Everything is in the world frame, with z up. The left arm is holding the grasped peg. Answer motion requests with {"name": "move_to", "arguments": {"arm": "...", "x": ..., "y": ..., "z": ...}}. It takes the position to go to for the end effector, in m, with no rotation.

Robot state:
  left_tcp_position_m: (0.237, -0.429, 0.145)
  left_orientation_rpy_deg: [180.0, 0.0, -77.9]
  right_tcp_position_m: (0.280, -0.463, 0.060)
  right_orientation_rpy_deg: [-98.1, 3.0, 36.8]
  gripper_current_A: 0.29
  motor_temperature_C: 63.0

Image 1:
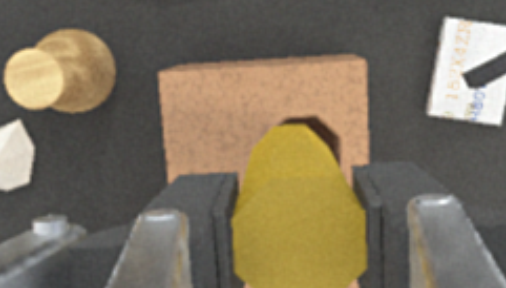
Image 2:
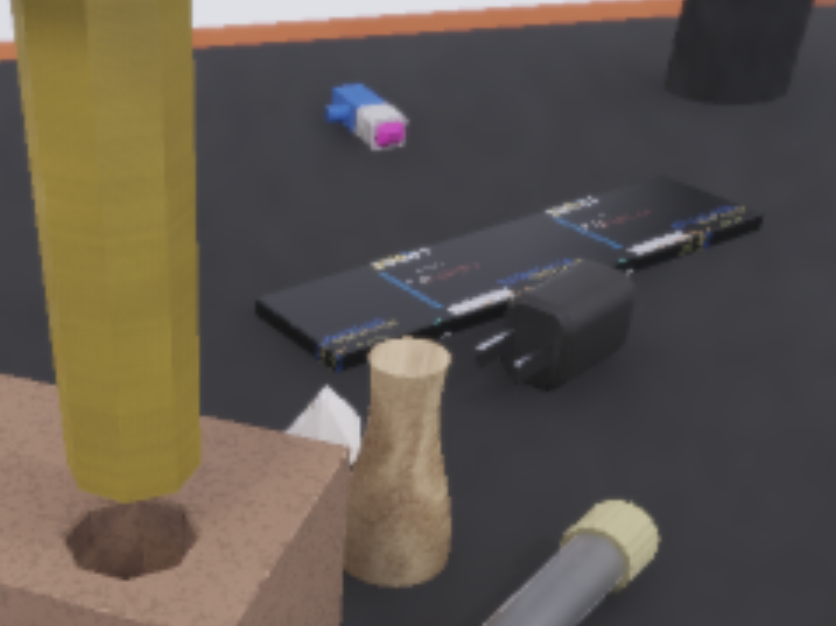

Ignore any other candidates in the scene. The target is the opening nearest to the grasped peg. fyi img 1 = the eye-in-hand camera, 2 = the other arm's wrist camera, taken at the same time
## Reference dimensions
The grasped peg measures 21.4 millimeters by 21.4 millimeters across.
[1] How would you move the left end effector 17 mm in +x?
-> {"name": "move_to", "arguments": {"arm": "left", "x": 0.254, "y": -0.429, "z": 0.145}}
